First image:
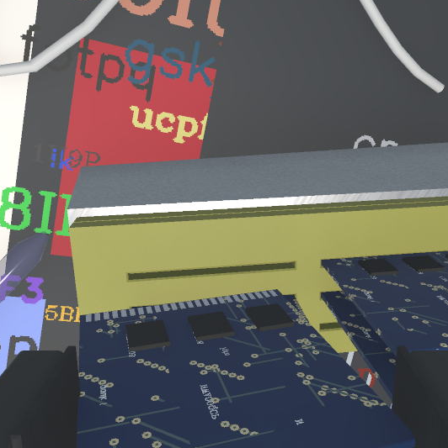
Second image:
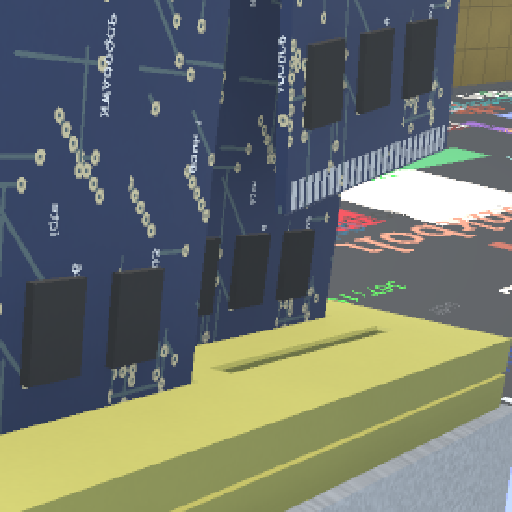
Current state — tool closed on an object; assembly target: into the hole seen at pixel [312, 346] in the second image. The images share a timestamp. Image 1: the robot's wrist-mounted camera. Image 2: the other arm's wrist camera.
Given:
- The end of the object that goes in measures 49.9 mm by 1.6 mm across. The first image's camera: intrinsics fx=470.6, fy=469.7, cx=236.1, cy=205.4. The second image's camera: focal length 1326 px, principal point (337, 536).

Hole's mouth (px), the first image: (213, 271)
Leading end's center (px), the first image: (184, 304)
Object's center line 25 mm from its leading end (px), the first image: (208, 356)
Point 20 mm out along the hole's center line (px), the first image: (219, 300)
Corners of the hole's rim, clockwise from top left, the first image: (127, 273), (295, 262), (295, 268), (128, 280)
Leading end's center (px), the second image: (369, 178)
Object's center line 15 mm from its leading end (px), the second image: (376, 65)
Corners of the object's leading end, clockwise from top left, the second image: (276, 213), (435, 148), (444, 150), (287, 215)
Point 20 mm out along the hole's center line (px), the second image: (332, 200)
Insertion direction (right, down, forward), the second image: [-0.14, 0.94, 0.32]
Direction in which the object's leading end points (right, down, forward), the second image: [-0.05, 0.88, 0.47]
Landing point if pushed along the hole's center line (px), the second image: (346, 341)
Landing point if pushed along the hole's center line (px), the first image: (183, 269)
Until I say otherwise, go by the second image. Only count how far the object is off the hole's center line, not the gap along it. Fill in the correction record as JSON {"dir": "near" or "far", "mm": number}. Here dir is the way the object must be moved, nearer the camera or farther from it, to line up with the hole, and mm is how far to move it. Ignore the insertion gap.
{"dir": "near", "mm": 8}
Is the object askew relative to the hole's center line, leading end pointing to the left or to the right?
Right
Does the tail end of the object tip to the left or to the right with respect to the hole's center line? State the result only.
Left
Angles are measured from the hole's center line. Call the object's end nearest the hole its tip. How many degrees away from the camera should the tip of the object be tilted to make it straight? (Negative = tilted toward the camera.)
-9°
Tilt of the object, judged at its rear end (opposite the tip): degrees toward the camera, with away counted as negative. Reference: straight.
9°
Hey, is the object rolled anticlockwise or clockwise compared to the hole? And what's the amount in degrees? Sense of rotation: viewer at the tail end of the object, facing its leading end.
2° clockwise
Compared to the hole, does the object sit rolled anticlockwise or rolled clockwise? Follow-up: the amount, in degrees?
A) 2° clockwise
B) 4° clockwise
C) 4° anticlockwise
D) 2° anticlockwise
A
